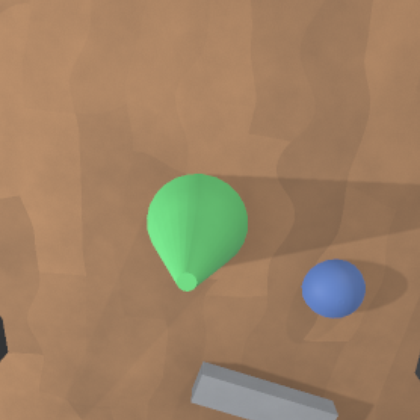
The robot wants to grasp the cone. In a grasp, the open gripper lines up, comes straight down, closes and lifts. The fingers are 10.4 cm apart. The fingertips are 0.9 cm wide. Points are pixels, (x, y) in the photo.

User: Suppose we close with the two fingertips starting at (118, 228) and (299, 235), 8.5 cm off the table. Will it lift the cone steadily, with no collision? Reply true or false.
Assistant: false
